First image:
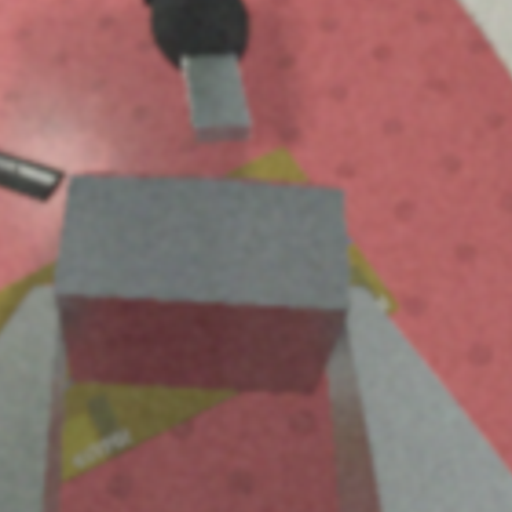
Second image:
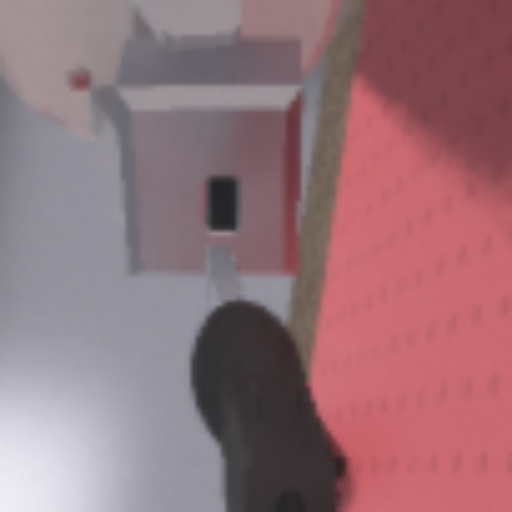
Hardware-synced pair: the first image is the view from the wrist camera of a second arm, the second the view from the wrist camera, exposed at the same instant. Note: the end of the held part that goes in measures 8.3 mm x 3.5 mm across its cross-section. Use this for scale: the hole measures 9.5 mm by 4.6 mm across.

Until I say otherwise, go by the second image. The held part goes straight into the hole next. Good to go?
Not yet. Swing the held part's rear end 8.8° to the left and 8.5° away from the viewer, pivoting on its tip. Then guide it straight in.
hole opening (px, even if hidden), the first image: (218, 229)
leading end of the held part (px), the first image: (222, 134)
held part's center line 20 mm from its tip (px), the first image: (205, 50)
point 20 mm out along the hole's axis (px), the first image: (221, 114)
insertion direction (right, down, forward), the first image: [-0.06, 0.91, -0.40]
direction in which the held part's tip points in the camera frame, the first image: [0.07, 0.84, -0.55]
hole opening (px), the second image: (222, 205)
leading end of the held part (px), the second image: (218, 271)
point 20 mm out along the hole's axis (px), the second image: (217, 286)
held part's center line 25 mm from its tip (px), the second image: (244, 367)
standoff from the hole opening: 16.3 mm
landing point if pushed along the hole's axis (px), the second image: (221, 207)
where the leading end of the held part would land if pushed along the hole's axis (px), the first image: (220, 228)
